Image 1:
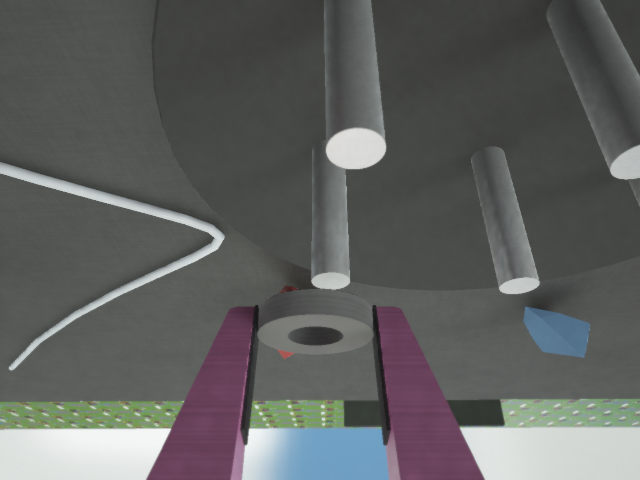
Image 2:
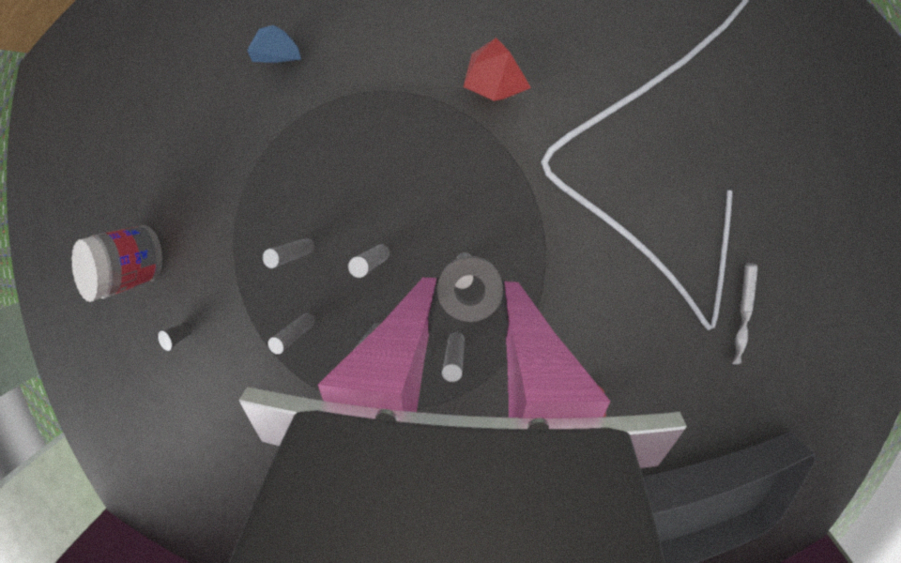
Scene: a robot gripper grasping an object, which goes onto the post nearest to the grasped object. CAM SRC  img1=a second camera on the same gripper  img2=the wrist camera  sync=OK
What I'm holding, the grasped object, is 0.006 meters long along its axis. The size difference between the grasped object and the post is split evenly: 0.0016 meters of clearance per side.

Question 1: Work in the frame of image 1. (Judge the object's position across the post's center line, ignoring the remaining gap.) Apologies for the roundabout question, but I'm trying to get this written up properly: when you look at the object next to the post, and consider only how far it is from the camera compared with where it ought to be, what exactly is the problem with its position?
It's too close to the camera

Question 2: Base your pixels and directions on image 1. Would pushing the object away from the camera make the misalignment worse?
No

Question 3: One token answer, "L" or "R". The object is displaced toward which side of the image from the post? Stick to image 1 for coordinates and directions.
L
